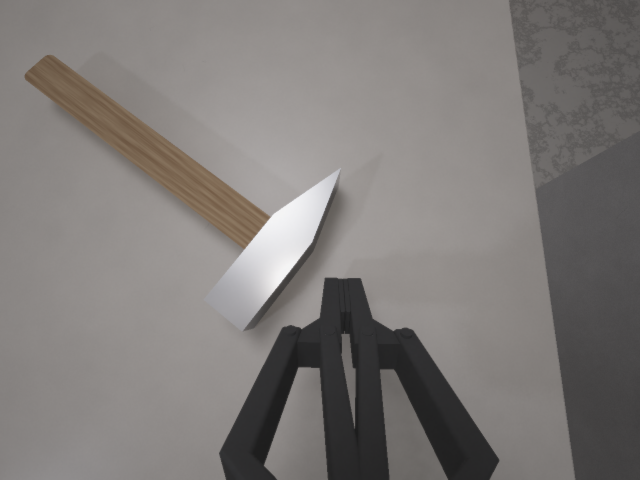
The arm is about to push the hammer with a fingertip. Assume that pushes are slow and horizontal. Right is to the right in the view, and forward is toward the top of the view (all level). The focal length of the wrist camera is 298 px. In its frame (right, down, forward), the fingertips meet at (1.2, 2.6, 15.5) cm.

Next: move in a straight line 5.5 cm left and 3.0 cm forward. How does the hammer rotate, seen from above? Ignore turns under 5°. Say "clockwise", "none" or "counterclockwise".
none
